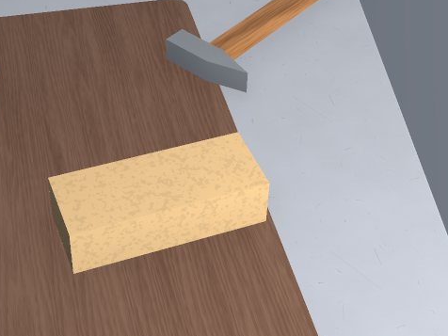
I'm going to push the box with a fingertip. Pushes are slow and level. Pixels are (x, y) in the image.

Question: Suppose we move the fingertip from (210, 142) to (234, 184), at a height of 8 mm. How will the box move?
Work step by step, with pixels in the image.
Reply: In the image, it goes mostly down.
The center of mass is at (159, 199). Projected to the push's height, it's at (159, 211).
The push's line passes right of the center of mass.
Pushing down, right of the center of mass, turns it clockwise.
Answer: It slides, and turns clockwise by about 15° (seen from above).
